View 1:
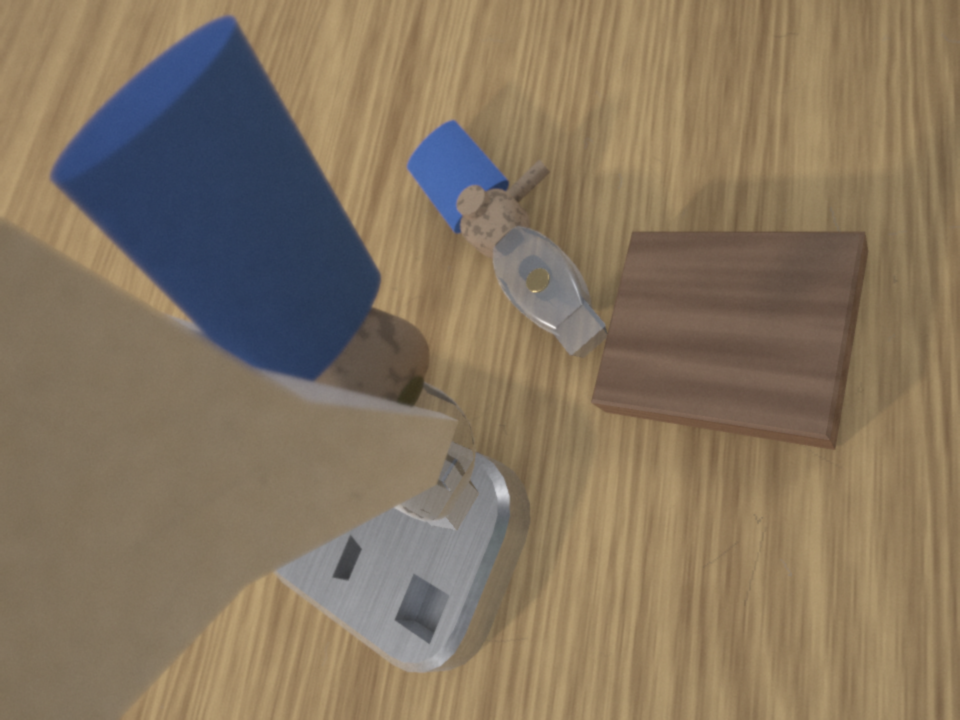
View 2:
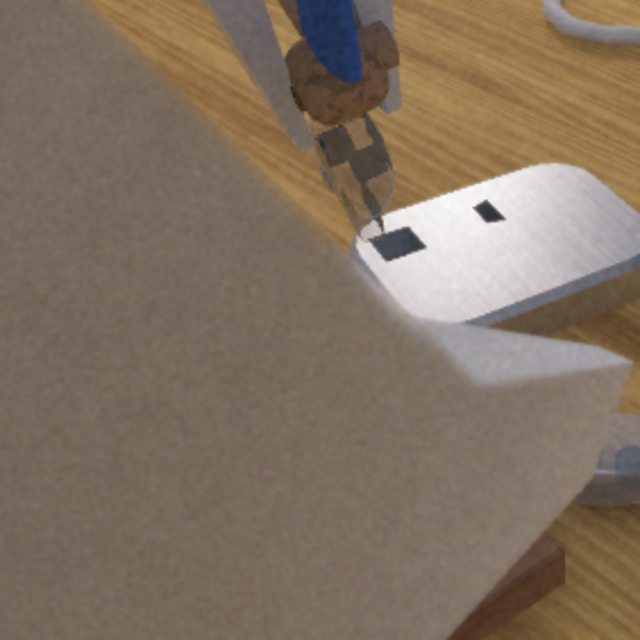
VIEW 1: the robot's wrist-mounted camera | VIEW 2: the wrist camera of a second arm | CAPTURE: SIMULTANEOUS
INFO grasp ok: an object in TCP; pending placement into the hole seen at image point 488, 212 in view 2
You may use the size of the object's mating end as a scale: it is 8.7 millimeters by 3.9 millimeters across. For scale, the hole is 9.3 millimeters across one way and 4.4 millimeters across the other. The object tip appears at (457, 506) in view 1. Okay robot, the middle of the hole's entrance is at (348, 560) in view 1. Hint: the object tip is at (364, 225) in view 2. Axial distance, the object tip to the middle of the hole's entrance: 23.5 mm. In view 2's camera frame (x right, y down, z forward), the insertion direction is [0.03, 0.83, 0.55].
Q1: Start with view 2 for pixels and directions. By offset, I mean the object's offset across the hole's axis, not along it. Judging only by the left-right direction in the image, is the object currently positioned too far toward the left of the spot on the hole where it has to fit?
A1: Yes
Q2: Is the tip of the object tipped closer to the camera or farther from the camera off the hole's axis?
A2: farther
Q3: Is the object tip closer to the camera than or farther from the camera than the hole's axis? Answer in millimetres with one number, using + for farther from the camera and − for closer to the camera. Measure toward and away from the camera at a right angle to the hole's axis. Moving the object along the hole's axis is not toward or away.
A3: -34.9
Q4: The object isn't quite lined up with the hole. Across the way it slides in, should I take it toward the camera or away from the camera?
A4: away
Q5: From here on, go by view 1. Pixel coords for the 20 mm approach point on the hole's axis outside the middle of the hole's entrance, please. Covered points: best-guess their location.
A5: (273, 551)
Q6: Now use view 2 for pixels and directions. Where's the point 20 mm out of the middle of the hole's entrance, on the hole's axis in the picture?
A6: (484, 130)
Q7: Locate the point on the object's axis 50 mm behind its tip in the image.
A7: (326, 22)
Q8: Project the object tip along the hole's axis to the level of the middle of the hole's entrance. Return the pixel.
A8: (376, 330)
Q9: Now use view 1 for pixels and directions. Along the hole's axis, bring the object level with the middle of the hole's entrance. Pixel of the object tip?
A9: (530, 525)
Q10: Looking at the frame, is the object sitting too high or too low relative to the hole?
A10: Too high
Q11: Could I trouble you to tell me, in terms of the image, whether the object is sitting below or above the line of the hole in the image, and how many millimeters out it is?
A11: Above, 11.9 mm
